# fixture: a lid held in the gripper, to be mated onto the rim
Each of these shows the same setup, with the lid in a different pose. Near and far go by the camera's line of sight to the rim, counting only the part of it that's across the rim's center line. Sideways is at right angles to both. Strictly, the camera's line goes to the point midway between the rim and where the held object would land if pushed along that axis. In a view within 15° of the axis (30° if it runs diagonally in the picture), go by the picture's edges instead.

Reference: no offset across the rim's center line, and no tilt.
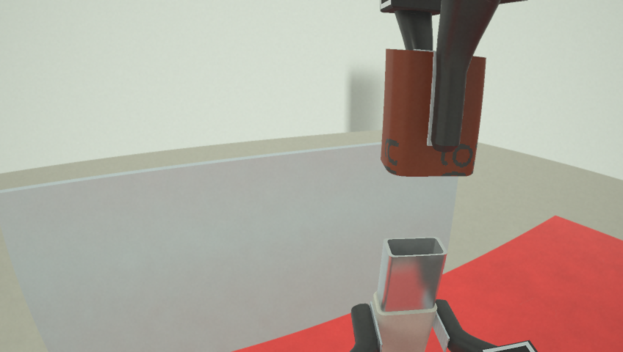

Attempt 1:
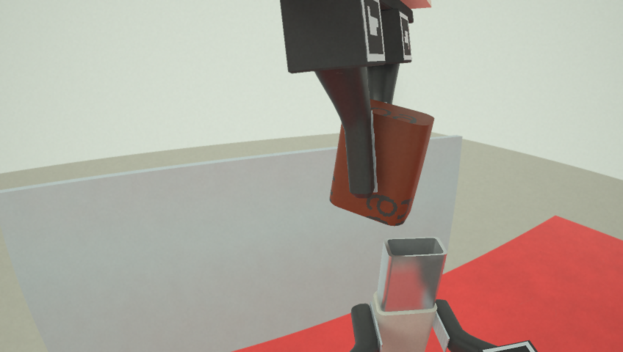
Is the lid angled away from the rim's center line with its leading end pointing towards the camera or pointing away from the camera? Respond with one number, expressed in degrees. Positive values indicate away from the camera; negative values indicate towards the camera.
2
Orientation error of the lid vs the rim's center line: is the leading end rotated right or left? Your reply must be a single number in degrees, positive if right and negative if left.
-8
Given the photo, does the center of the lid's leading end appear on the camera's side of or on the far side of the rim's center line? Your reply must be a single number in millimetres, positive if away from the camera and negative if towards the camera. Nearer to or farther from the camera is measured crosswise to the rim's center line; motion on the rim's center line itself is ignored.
7
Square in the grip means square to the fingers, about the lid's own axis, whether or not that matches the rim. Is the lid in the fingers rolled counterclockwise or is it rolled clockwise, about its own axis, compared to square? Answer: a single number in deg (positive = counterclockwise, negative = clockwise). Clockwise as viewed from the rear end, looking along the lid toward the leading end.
-4
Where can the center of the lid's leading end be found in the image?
(370, 205)

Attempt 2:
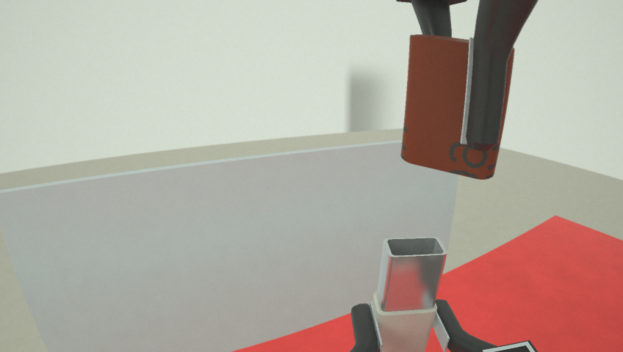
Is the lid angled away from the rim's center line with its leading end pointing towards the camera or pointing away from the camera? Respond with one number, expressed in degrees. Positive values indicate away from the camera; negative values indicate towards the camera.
5
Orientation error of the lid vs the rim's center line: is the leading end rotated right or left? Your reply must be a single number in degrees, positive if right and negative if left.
-2
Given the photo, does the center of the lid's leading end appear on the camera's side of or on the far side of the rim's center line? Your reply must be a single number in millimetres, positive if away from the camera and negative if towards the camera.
-3
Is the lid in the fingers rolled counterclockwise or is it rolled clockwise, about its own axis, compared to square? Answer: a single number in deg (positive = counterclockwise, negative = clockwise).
-31
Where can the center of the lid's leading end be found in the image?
(449, 160)

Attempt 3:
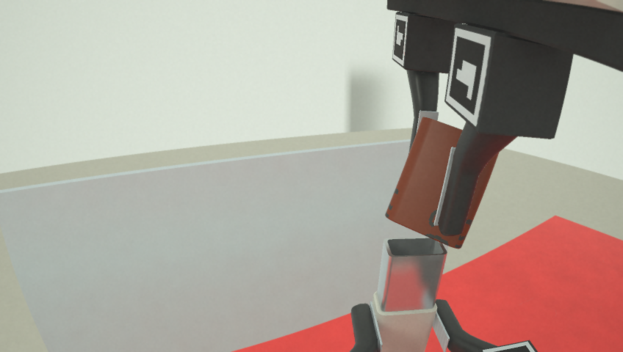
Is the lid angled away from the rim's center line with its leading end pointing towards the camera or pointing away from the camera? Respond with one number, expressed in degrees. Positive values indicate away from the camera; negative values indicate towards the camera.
-20
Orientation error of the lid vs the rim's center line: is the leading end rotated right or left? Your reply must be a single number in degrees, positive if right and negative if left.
-14
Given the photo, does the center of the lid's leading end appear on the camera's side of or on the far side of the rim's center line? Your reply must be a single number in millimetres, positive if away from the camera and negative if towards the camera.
1
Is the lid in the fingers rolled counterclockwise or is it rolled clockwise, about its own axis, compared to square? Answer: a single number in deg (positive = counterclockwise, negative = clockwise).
-35
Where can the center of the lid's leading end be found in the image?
(424, 230)

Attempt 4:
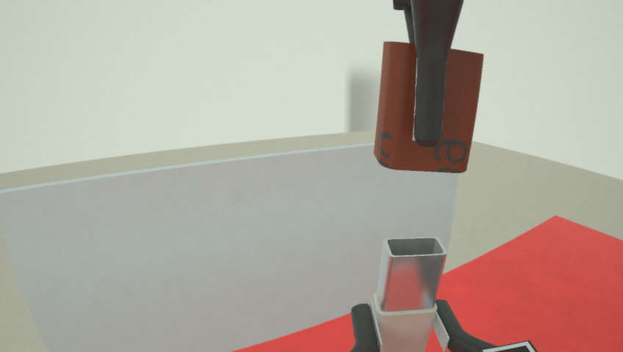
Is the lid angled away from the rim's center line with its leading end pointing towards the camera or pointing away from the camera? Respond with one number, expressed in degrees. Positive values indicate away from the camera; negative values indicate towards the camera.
-1
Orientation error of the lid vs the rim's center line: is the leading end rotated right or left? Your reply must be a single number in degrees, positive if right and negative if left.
-3
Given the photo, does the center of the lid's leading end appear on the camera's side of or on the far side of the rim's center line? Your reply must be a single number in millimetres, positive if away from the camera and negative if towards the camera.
-1
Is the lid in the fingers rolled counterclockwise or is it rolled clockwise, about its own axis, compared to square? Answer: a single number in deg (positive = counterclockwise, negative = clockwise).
13
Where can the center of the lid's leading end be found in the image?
(419, 161)

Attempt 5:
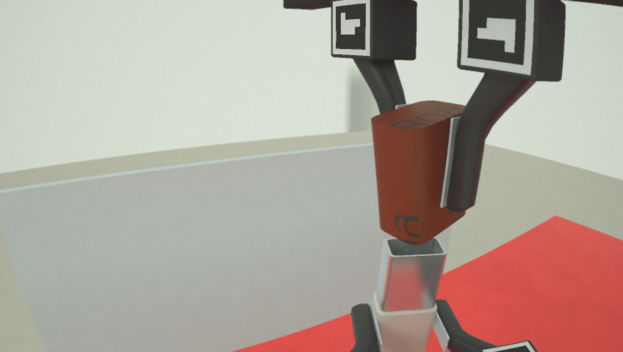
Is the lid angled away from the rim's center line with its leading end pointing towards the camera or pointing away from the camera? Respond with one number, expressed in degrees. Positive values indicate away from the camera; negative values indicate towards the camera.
6
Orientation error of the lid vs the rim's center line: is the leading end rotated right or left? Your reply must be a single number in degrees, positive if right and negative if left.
7
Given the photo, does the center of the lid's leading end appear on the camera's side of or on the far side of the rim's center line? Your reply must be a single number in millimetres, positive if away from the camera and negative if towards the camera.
-3
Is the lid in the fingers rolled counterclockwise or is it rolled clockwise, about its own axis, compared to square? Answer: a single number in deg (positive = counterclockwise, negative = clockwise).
0
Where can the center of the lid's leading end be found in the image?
(424, 218)

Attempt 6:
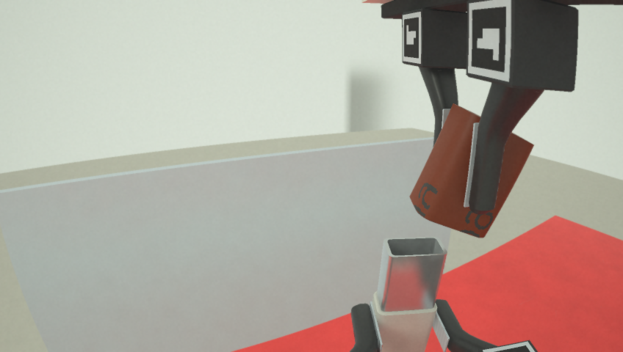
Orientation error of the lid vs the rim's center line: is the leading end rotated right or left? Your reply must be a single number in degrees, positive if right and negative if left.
-19
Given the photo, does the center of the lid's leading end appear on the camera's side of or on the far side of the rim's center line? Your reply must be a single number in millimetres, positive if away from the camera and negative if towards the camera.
4
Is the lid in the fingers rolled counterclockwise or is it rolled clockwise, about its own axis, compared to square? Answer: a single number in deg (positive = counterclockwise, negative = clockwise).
-7
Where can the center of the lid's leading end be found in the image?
(447, 216)

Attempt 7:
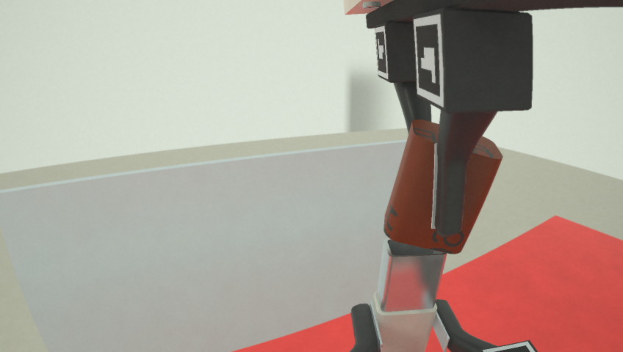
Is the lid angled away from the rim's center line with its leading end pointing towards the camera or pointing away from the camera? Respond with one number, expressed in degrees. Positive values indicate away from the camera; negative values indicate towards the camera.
5
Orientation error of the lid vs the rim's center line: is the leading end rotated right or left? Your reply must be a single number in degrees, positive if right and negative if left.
-11
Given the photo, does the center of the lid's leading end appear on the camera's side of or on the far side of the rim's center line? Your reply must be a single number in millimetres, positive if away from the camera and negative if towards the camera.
1
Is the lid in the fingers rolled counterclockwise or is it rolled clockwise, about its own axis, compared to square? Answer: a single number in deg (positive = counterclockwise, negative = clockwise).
-12
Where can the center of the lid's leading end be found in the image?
(423, 231)
